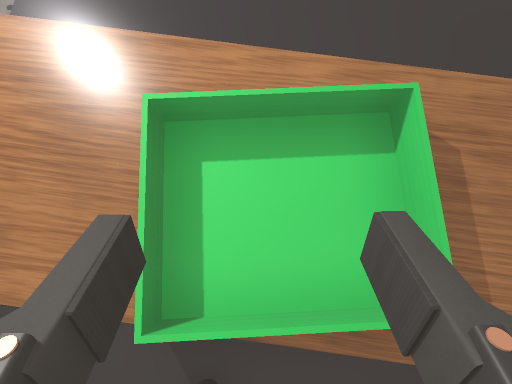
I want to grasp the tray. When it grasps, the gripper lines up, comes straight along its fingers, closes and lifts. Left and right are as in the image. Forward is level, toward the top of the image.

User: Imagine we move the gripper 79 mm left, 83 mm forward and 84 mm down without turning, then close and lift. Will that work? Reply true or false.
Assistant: true

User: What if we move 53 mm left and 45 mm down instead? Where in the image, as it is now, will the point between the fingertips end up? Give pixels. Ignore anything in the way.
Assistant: [152, 240]

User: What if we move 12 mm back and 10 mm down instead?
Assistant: [253, 269]

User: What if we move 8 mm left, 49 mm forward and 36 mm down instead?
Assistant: [238, 146]

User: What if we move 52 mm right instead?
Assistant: [396, 237]

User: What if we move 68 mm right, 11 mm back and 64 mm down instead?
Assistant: [369, 259]

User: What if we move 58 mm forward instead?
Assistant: [253, 92]

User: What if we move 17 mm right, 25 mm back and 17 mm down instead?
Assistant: [294, 300]
